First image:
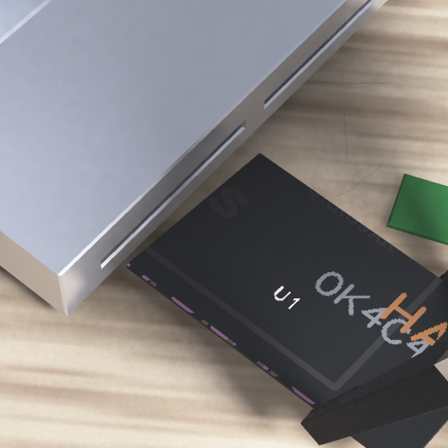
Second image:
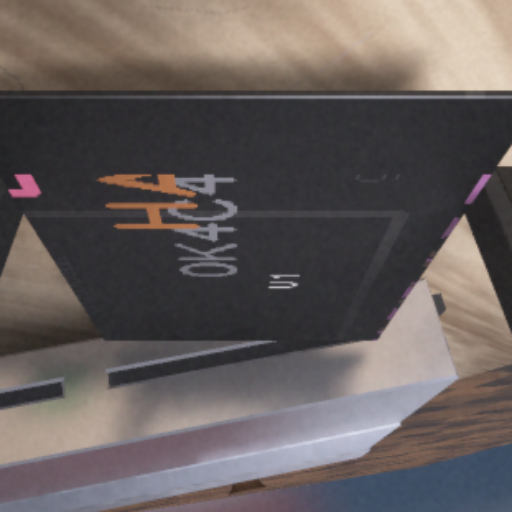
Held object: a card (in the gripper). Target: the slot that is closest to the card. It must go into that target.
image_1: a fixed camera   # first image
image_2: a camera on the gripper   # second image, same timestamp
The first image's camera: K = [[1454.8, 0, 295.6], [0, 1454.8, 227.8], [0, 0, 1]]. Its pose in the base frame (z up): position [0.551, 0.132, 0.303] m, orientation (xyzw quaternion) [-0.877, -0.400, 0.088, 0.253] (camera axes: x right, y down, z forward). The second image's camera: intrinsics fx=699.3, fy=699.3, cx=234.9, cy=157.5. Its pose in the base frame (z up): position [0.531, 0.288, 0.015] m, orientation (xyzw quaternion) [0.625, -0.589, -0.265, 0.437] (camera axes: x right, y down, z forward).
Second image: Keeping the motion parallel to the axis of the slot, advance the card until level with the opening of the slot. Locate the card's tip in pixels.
[240, 346]
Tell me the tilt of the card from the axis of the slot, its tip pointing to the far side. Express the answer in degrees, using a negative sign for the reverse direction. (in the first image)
0
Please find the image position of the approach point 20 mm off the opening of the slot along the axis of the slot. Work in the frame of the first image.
[234, 234]
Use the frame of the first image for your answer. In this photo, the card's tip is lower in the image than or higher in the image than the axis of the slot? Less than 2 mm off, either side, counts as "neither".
neither
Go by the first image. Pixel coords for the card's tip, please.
[195, 207]
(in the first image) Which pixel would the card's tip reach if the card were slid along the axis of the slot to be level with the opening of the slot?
[176, 194]
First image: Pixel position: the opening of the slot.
[175, 192]
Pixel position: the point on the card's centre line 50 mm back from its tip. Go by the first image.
[347, 317]
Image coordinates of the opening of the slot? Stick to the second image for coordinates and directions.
[244, 353]
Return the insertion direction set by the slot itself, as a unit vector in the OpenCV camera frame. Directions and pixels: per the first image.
[-0.78, -0.55, 0.29]
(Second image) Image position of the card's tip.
[240, 338]
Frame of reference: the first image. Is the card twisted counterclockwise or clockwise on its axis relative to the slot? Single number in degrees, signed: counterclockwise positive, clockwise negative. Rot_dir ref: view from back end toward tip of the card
-11
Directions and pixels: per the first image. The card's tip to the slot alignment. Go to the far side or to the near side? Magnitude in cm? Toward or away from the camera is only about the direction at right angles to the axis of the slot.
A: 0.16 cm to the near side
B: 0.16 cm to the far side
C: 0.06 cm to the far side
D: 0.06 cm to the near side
A
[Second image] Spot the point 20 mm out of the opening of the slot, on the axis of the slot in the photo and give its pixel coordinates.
[245, 326]
